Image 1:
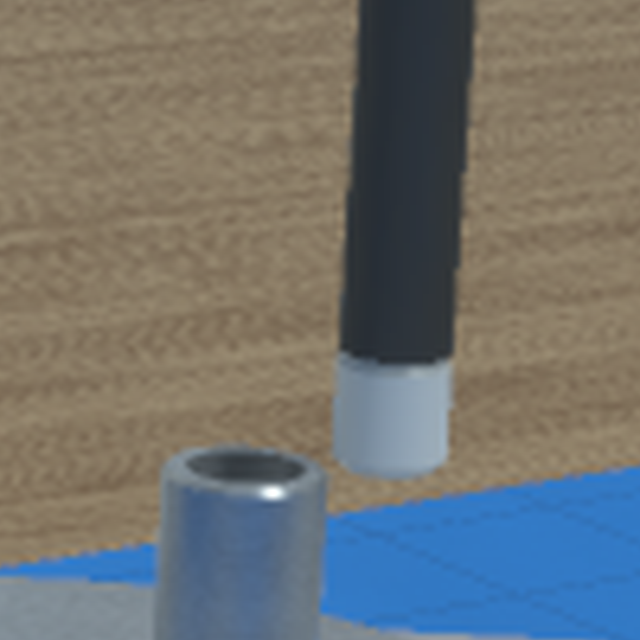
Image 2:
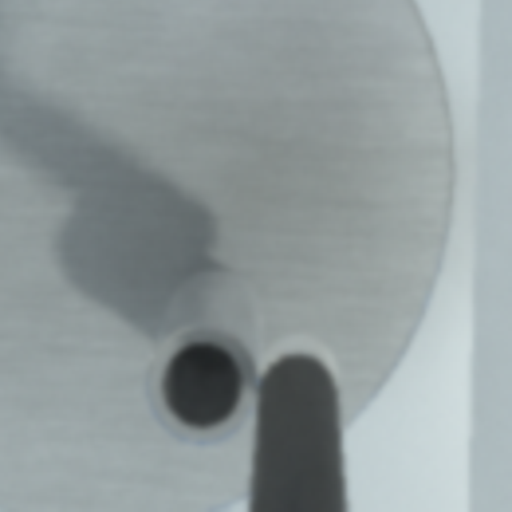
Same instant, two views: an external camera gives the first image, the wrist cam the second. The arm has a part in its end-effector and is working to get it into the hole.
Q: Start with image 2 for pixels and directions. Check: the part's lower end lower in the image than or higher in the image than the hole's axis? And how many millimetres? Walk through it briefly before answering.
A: Leading end at (298, 373), hole at (202, 384)
Gap along the axis ≈ 0.2 mm
Pushed straight in, it lands at (298, 372)
Its miss has a component of 12.8 px toward the top of the picture
Scale that way ≈ 9.09 px/mm
Offset = 12.8 / 9.09 = 1.4 mm
So: Higher, 1.4 mm
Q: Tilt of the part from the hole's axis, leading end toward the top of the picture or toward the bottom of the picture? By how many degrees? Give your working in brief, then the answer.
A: Leading end at (298, 373)
30 mm back along its center line: (298, 456)
If it were straight, that would be at (298, 456)
The difference has a component of 0.0 px toward the top of the picture
At about 10.77 px/mm, that's 0.0 / 10.77 = 0.0 mm
Its back end leans asin(0.0 / 30) = 0° that way
So: 0 degrees
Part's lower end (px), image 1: (387, 466)
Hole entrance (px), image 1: (245, 467)
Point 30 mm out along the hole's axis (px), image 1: (267, 95)
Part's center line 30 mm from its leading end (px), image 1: (411, 96)
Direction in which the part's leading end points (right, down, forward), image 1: [-0.05, 0.96, 0.26]
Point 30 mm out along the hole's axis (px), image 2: (185, 469)
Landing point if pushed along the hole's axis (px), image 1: (387, 468)
